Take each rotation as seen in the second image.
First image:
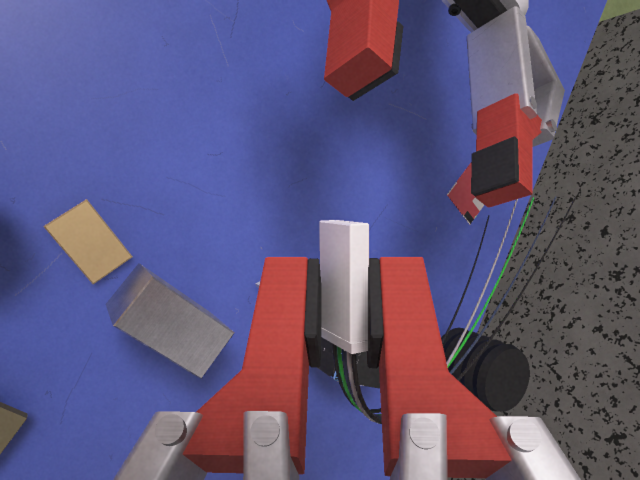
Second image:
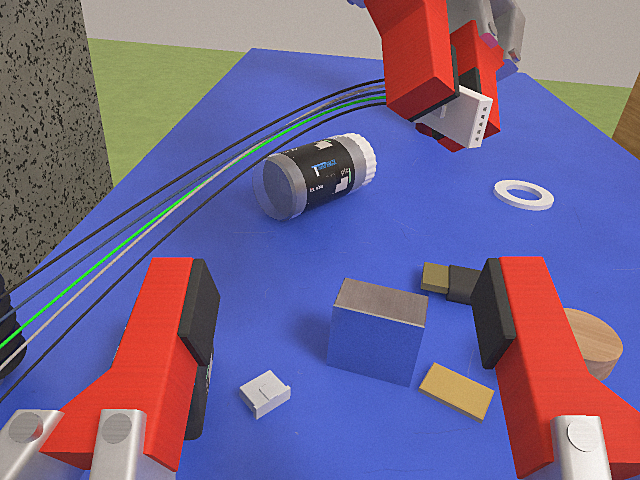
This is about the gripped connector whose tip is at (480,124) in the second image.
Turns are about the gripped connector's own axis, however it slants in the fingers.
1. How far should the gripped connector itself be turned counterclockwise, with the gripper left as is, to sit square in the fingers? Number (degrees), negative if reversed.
-31
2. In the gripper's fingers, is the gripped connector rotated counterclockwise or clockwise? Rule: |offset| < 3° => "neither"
Counterclockwise
